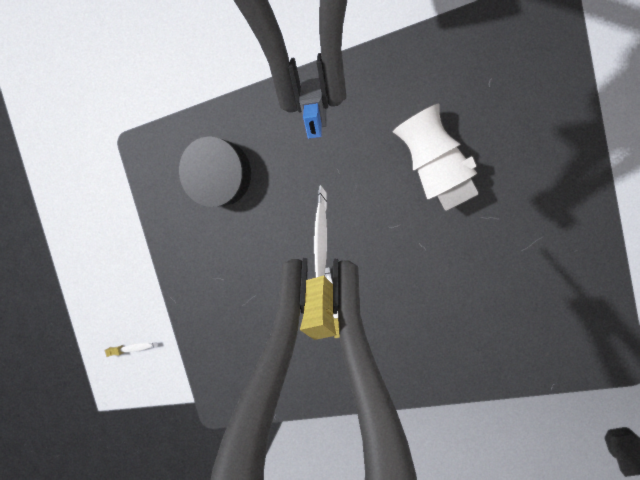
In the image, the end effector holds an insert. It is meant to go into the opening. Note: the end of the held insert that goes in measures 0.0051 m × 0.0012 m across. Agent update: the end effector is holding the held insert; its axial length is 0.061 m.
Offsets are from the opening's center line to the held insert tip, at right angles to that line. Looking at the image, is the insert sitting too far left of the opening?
No
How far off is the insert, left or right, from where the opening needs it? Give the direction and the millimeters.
5 mm right
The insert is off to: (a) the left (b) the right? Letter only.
b
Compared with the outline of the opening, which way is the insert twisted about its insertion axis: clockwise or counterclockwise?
It's twisted counterclockwise.
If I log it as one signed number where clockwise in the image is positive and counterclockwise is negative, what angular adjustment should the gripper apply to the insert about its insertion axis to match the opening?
20°
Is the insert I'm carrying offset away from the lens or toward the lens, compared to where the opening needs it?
It's offset away from the lens.
